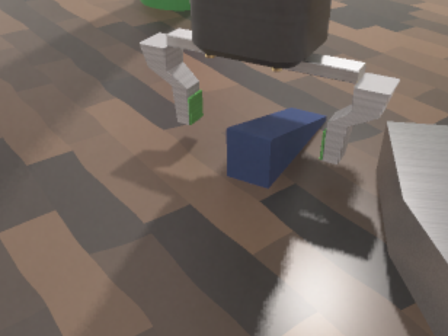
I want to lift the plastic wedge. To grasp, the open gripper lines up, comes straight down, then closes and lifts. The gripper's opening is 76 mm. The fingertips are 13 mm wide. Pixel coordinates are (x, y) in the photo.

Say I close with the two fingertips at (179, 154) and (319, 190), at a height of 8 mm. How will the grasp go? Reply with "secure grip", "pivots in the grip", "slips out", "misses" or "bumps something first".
secure grip
